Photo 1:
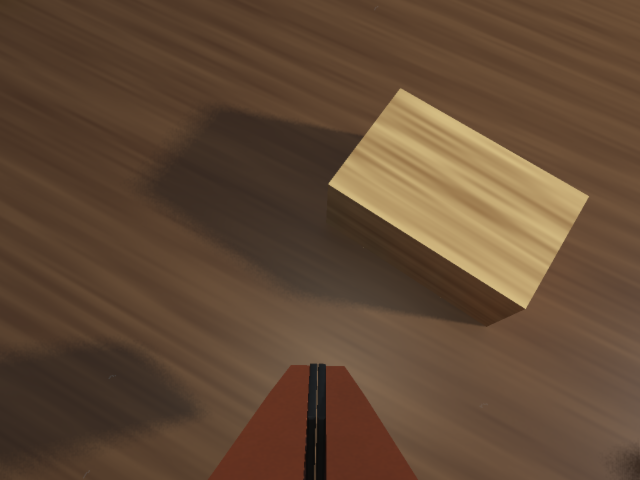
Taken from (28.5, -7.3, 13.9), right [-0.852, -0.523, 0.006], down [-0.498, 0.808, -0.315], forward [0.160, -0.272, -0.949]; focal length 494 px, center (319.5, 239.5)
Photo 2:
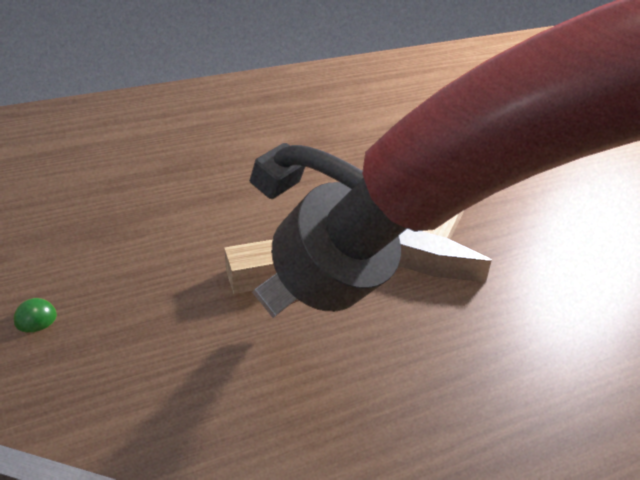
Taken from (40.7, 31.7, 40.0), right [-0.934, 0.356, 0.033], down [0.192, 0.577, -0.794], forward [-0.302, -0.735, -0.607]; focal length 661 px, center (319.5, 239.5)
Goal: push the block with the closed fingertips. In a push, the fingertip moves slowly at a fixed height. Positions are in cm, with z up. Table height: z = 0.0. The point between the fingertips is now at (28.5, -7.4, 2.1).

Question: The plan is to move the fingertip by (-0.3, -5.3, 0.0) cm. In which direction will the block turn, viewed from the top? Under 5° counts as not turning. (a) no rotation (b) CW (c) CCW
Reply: a

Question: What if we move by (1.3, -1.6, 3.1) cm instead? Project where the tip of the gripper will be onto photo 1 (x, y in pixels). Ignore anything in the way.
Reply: (302, 275)

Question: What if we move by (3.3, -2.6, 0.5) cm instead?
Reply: (255, 227)
